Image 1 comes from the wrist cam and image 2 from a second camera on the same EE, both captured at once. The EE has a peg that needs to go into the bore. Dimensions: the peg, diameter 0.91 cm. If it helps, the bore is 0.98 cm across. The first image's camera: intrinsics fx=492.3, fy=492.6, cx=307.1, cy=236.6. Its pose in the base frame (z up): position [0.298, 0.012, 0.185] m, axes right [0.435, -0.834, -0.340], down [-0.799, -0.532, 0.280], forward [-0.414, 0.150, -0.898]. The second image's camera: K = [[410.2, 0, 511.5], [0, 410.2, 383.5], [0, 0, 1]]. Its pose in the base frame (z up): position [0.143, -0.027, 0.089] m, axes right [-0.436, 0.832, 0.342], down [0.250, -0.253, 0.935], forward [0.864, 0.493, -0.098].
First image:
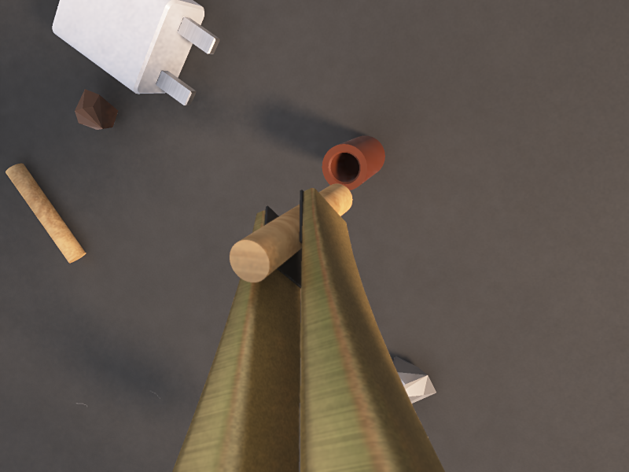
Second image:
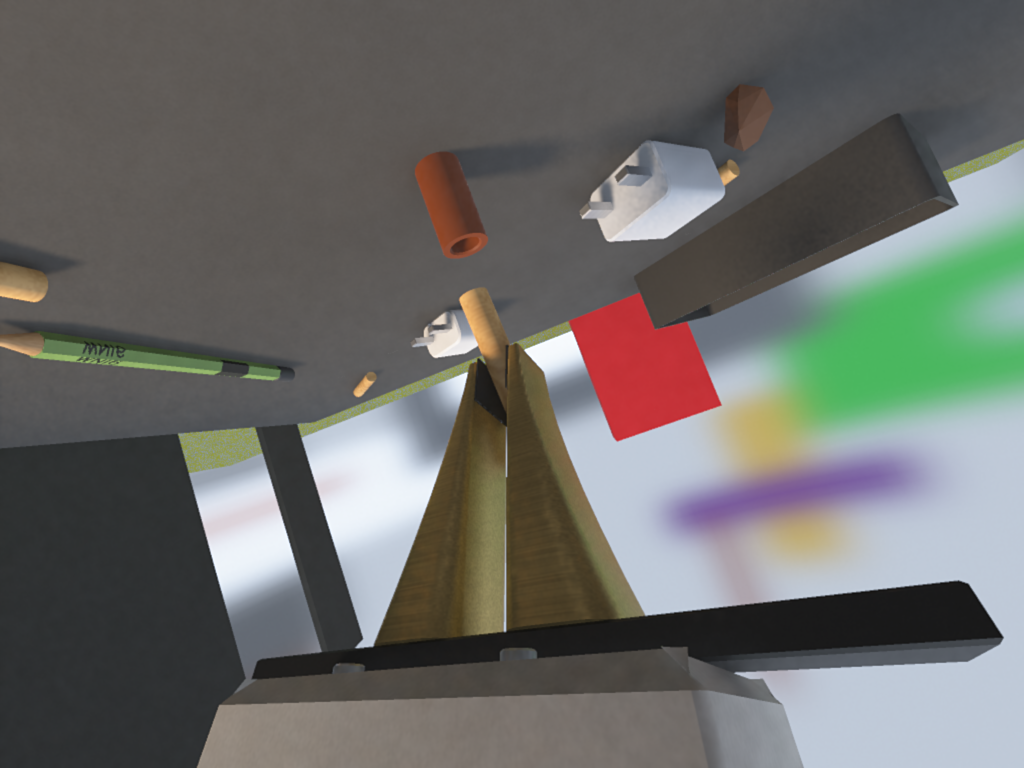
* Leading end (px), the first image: (337, 198)
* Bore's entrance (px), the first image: (344, 167)
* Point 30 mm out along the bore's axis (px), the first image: (314, 184)
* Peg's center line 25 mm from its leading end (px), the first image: (304, 222)
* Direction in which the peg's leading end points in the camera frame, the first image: [0.38, -0.30, 0.87]
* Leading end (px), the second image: (473, 295)
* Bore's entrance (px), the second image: (465, 246)
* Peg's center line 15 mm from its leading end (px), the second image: (491, 339)
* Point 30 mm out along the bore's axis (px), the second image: (496, 330)
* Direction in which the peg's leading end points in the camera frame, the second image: [-0.39, -0.91, 0.12]
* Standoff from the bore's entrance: 18.4 mm
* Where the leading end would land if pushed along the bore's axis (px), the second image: (453, 241)
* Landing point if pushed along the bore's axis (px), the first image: (353, 187)
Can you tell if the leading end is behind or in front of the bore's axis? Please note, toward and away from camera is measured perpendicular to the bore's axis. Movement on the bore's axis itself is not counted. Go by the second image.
In front
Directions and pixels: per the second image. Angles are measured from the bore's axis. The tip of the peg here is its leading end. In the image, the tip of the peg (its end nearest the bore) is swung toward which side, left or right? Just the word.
left
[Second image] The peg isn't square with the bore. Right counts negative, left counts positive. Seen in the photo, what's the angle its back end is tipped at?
-3°
